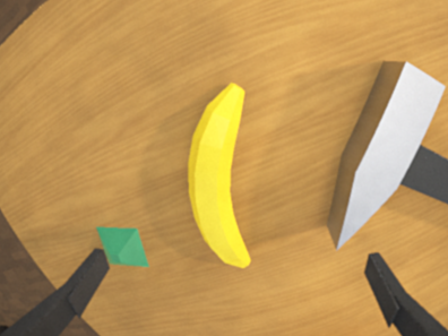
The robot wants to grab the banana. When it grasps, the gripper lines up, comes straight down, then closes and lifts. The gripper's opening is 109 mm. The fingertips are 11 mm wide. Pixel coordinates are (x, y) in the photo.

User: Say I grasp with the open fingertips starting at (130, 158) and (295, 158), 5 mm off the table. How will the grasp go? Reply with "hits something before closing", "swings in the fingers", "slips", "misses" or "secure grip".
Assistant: secure grip
